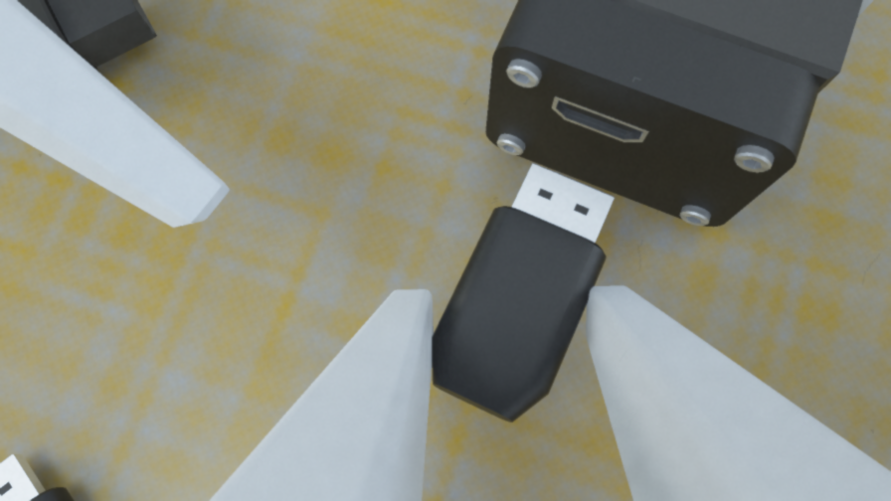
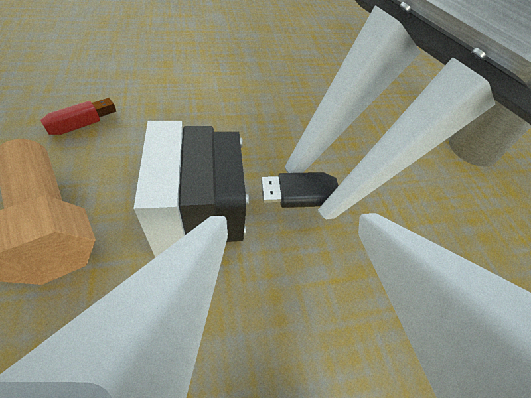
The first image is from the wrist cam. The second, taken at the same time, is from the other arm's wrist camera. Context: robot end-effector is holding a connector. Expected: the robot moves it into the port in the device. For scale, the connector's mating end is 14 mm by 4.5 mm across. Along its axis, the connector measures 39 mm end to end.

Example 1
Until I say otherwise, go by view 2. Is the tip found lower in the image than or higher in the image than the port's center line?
lower
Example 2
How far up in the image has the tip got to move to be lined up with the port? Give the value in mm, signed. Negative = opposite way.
2.1
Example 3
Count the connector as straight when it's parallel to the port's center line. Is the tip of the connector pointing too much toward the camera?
No
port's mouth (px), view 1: [597, 122]
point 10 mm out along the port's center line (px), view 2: [262, 186]
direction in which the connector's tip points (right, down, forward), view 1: [0.43, -0.86, 0.27]
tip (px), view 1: [571, 184]
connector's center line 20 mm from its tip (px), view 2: [301, 189]
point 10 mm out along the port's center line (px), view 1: [576, 175]
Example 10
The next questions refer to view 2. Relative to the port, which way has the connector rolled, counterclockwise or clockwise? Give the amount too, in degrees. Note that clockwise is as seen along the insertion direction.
1.2° counterclockwise
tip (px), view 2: [262, 190]
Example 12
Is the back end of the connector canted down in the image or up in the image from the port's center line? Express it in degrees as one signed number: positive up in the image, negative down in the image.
-0.4
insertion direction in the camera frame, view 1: [0.39, -0.89, 0.24]
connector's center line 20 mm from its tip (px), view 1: [522, 292]
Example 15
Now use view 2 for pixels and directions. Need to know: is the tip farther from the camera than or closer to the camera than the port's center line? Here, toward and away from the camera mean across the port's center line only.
farther
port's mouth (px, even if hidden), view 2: [242, 187]
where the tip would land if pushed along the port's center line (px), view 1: [593, 130]
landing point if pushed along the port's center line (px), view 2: [241, 191]
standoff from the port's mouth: 10.3 mm
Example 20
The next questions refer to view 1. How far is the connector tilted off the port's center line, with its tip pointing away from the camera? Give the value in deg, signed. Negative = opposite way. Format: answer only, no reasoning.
2.2
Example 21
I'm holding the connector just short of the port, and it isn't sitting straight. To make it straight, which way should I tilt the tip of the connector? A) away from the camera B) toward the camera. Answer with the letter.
B
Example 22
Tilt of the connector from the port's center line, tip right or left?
right
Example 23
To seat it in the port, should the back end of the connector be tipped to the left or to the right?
right
